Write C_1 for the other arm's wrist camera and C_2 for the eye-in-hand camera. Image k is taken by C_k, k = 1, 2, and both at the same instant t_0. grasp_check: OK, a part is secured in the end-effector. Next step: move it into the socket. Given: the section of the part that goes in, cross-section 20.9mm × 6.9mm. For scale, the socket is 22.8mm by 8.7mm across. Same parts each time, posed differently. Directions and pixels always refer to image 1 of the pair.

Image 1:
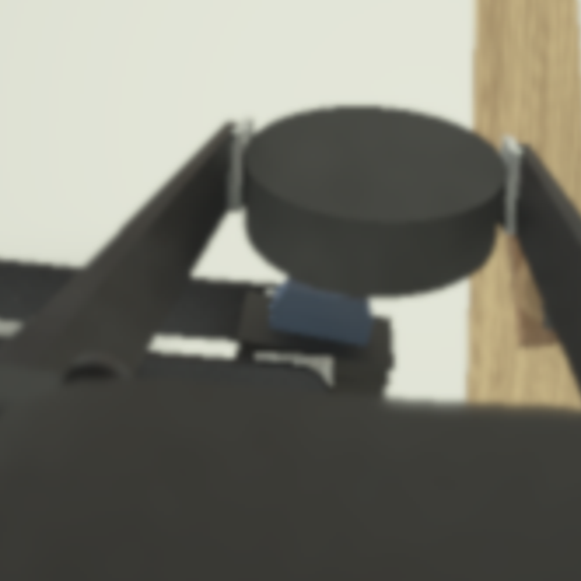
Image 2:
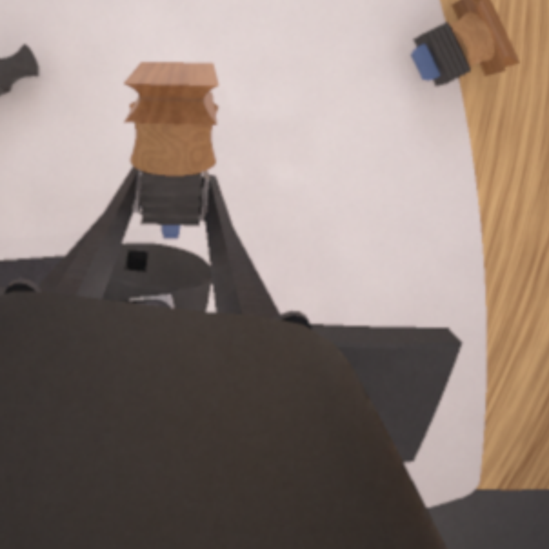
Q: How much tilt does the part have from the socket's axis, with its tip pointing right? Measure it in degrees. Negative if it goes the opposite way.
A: 9

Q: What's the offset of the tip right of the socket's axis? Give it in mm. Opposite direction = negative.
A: -8

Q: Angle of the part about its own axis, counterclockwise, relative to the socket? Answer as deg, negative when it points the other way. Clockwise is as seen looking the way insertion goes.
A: -2

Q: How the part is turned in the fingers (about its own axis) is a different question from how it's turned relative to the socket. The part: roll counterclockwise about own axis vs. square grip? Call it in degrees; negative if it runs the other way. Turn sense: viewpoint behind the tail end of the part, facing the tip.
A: 0

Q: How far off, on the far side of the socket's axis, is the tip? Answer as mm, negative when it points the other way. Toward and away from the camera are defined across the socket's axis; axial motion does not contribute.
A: 13

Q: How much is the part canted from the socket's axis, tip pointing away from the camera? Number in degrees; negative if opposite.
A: 5

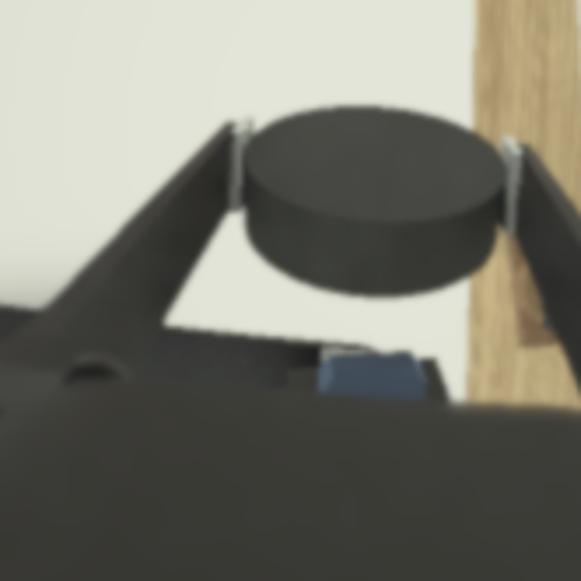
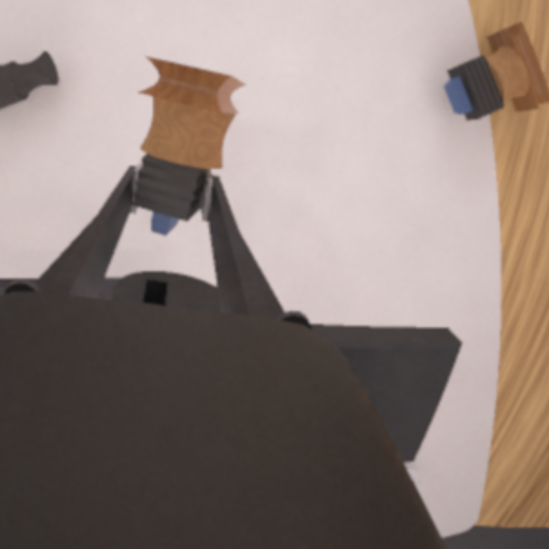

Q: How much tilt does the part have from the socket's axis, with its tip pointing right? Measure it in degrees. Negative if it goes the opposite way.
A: -1

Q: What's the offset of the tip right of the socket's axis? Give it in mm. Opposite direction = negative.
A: 2

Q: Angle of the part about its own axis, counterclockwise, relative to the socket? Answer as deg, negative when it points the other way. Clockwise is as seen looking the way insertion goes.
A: -13

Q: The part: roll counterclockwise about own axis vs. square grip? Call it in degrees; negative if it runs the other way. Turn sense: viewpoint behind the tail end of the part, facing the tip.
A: -13

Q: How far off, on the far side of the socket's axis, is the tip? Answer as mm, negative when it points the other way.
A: -1

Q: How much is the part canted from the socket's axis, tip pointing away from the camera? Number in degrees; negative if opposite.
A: -4

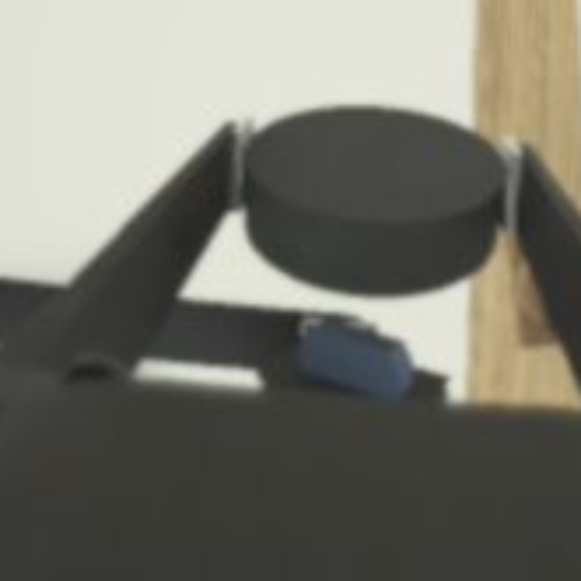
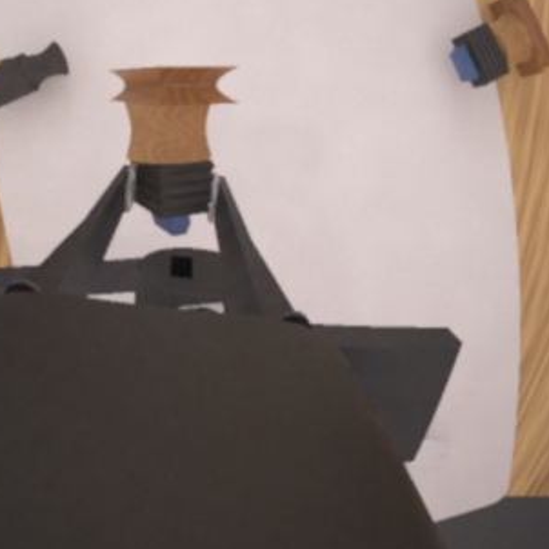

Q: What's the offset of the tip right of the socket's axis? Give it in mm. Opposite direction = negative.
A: -1

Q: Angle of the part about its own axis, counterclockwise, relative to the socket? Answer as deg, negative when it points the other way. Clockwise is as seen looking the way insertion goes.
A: 26

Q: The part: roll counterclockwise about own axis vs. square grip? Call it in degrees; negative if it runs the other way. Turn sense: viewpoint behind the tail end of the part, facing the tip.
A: 26

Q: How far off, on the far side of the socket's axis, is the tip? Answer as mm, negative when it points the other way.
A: -6

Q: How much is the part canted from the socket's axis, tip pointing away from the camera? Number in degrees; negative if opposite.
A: 7
